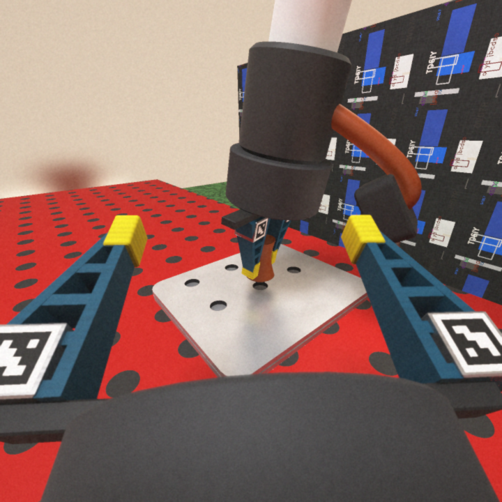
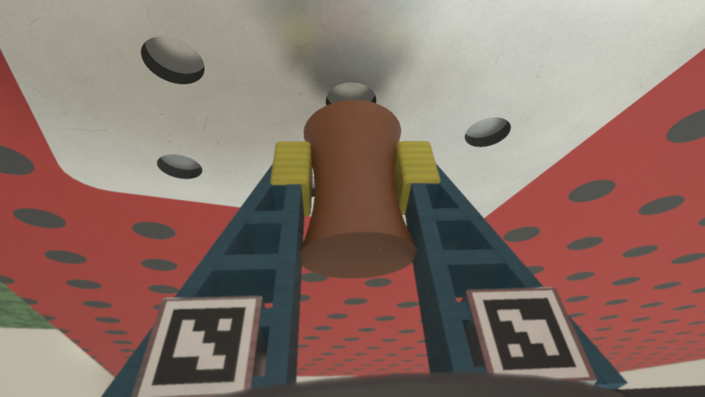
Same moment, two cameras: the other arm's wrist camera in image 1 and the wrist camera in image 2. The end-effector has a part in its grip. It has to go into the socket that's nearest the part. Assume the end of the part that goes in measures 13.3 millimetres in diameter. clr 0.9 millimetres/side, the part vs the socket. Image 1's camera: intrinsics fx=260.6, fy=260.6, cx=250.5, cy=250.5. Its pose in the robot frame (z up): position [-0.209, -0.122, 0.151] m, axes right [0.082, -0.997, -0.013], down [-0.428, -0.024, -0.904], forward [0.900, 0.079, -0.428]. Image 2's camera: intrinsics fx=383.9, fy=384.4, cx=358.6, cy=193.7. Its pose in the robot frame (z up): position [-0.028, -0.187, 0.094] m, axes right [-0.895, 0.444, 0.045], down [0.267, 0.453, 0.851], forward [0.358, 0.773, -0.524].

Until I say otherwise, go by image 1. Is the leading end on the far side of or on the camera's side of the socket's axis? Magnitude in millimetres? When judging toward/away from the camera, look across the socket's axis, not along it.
0 mm
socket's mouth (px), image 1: (260, 285)
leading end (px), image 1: (260, 279)
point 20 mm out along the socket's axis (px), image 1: (260, 267)
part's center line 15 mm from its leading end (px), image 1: (260, 266)
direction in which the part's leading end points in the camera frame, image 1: [0.01, 0.90, 0.43]
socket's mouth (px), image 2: (351, 102)
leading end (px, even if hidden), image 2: (351, 120)
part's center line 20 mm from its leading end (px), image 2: (354, 177)
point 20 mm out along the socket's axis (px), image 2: (353, 155)
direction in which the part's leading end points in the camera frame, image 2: [-0.05, -0.85, 0.53]
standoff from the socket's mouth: 7 mm
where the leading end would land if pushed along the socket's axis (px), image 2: (351, 102)
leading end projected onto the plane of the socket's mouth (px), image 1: (260, 285)
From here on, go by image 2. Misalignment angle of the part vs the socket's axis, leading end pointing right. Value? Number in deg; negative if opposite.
0
